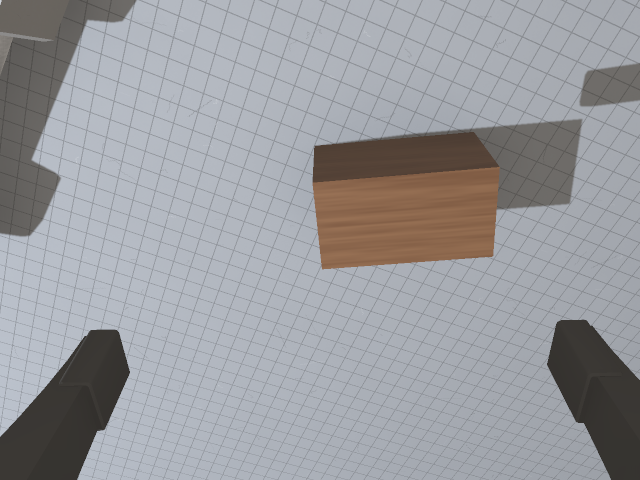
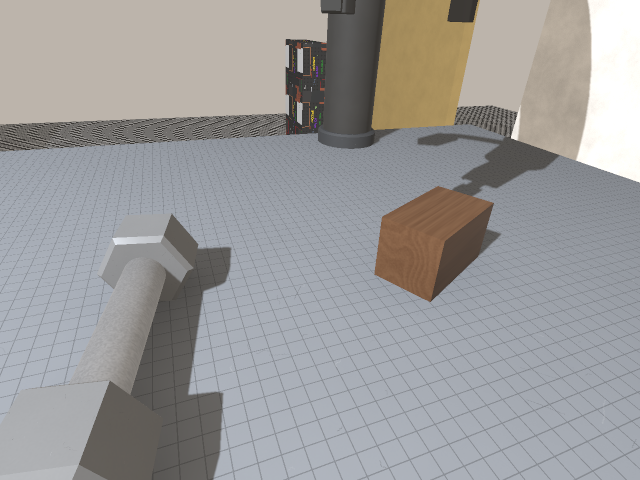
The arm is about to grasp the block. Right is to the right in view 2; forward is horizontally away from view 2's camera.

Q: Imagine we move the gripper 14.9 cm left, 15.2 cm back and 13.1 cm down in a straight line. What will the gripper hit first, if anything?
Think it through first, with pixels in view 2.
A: Path of the gripper's tip: (409, 18) to (39, 404)
Height above the table: 16.6 cm to 3.5 cm
Nothing is in the way.
Answer: Nothing
